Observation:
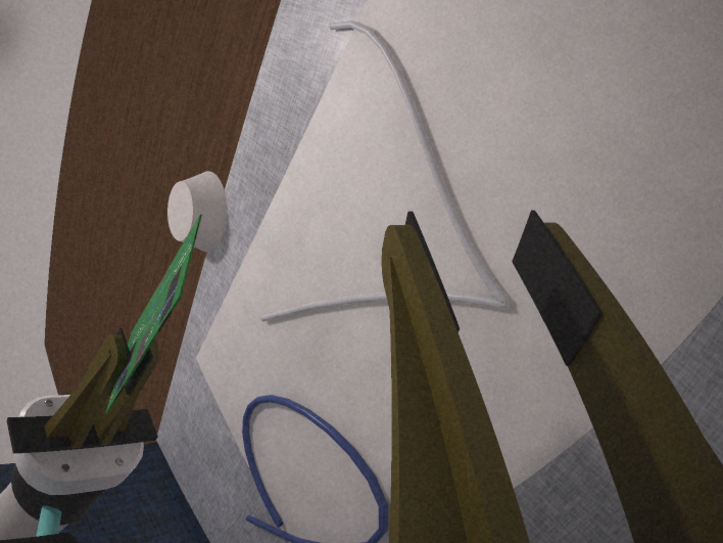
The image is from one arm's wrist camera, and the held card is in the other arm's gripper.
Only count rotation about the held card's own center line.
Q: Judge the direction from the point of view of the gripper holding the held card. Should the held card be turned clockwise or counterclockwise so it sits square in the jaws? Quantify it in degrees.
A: 30.9 deg clockwise
